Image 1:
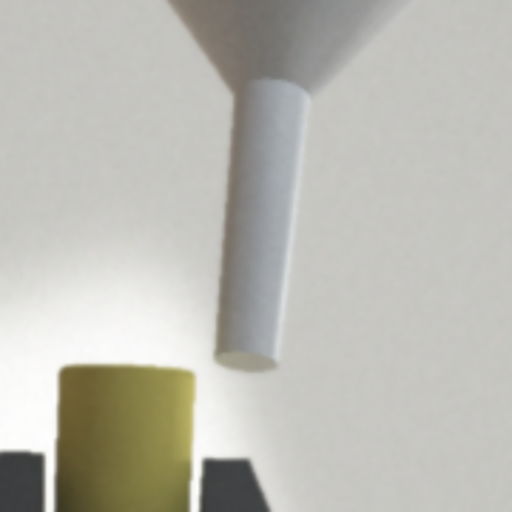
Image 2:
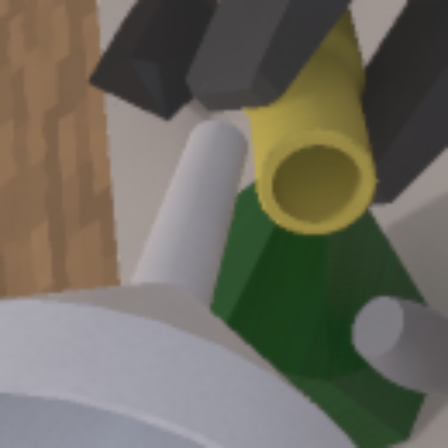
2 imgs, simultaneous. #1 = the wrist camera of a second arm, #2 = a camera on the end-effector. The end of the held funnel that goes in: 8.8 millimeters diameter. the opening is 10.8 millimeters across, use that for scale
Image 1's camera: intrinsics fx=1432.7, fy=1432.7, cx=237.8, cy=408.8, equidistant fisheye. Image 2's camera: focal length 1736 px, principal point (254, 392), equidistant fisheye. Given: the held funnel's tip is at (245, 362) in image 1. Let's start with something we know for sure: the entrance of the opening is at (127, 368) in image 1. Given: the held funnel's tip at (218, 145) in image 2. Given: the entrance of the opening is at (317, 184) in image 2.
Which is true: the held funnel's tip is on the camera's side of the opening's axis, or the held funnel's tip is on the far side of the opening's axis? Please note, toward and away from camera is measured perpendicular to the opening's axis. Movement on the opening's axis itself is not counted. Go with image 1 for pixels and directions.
Far side
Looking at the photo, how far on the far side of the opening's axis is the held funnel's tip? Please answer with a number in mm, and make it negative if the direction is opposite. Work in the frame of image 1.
5.0
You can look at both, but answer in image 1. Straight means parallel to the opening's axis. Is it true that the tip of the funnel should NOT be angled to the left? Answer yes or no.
yes
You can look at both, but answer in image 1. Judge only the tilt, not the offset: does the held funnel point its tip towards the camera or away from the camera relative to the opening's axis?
Towards
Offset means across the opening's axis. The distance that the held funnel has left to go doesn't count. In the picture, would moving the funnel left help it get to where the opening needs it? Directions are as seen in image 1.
Yes
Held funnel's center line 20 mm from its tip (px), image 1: (262, 193)
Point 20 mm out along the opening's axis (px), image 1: (135, 180)
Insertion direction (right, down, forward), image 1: [-0.03, 1.00, -0.06]
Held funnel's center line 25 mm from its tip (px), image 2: (177, 273)
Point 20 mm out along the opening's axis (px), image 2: (331, 274)
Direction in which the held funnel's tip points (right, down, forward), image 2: [0.16, -0.65, 0.74]
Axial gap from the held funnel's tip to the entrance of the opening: 1.6 mm
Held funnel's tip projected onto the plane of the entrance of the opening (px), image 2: (218, 139)
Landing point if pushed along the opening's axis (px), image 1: (245, 377)
